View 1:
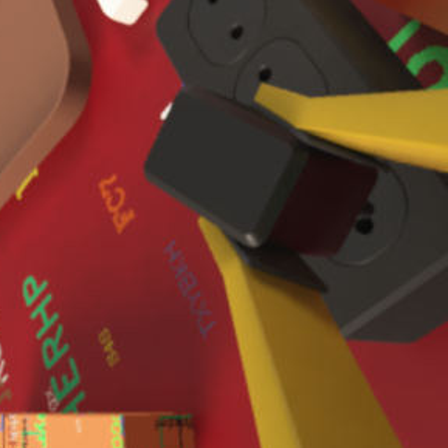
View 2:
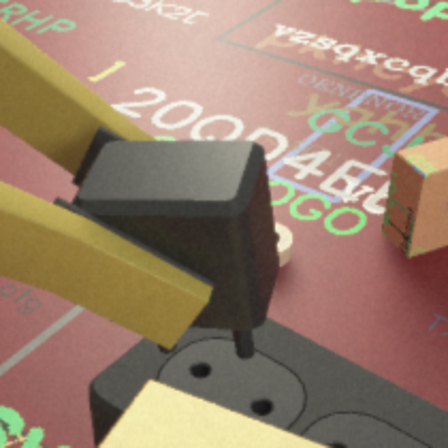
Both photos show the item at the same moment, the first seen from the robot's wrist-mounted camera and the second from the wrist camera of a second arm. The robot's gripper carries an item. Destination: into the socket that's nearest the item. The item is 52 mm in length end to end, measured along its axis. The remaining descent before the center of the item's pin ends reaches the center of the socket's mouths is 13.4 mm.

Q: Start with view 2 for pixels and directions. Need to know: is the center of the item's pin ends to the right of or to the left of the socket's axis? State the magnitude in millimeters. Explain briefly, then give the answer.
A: Tip at (206, 351), socket at (230, 387)
Gap along the axis ≈ 13.4 mm
Pushed straight in, it lands at (206, 389)
Its miss has a component of 24.2 px to the left
Scale that way ≈ 4.09 px/mm
Offset = 24.2 / 4.09 = 5.9 mm
So: 5.9 mm left

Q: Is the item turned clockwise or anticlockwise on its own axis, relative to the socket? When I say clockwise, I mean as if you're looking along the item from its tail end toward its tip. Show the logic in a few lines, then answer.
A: Across its tip, its midline runs from (159, 348) to (254, 354)
Matched to the socket, that would run from (169, 333) to (245, 370)
So it's rolled about 26° anticlockwise
So: anticlockwise

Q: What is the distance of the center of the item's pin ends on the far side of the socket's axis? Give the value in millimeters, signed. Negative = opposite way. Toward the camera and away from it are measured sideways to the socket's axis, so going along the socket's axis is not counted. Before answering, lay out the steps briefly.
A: View 2: tip at (206, 351), socket at (230, 387)
View 1: tip at (333, 192), socket at (345, 197)
Let g be the gap along the axis, d the offset away from view 2's camera, and s the offset to the right in view 2
s ≈ -5.9 mm
In view 2 it looks 8.4 mm out along the axis: 0.68 g + 0.73 d + 0.01 s = 8.4
In view 1 it looks -0.6 mm across the axis (down is positive): 1.0 d - 0.05 s = -0.6
Solving: g = 13.4 mm, d = -0.9 mm
So: -0.9

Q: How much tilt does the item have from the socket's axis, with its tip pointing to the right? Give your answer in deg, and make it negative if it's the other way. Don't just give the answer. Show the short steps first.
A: Tip at (206, 351)
50 mm back along its center line: (167, 178)
If it were straight, that would be at (207, 172)
The difference has a component of 39.3 px to the left
At about 5.05 px/mm, that's 39.3 / 5.05 = 7.8 mm
Its tail end leans asin(7.8 / 50) = 9° that way, so its tip points to the right
So: +9

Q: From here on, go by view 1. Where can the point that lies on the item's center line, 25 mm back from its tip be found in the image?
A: (281, 178)

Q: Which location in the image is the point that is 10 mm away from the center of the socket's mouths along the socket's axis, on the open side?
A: (321, 191)

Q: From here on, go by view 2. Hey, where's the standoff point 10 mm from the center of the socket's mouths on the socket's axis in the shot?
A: (231, 359)

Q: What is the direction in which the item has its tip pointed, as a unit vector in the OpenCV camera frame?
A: [0.21, 0.72, 0.66]

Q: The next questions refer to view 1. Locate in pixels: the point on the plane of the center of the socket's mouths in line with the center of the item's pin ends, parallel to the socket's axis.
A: (365, 199)
